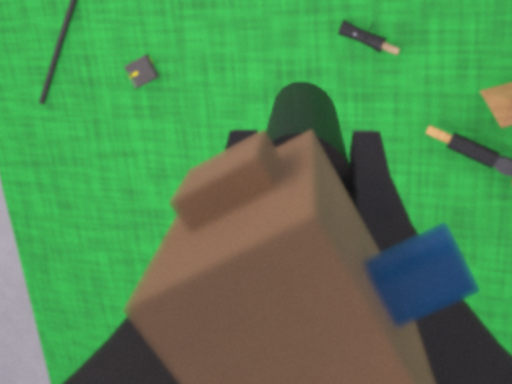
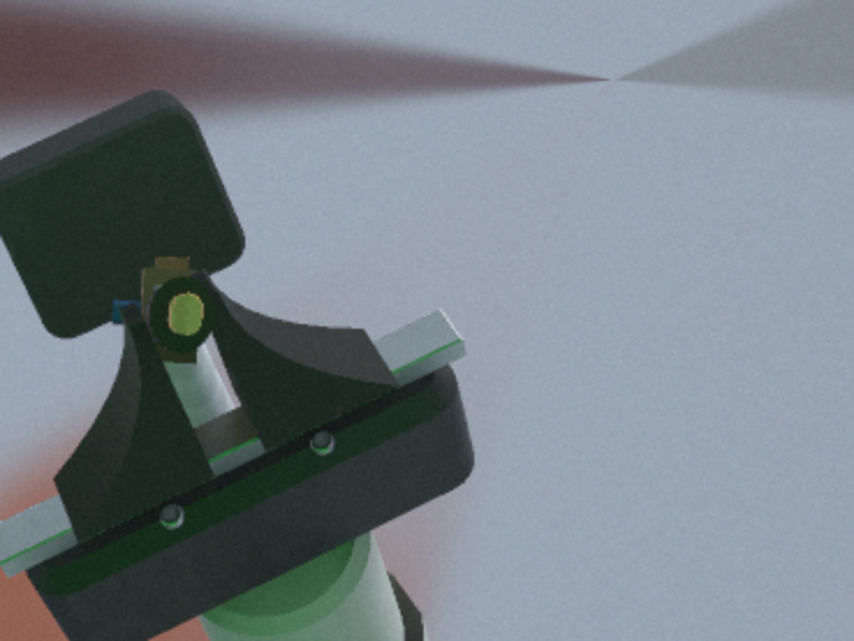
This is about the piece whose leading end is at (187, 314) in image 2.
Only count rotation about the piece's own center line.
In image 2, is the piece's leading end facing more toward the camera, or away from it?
Toward
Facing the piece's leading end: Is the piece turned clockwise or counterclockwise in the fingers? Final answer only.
Clockwise
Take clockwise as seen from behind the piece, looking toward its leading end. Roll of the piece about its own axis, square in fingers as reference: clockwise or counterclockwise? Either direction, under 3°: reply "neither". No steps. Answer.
Counterclockwise
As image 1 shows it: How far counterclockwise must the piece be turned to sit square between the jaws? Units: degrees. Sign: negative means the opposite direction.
-29.0
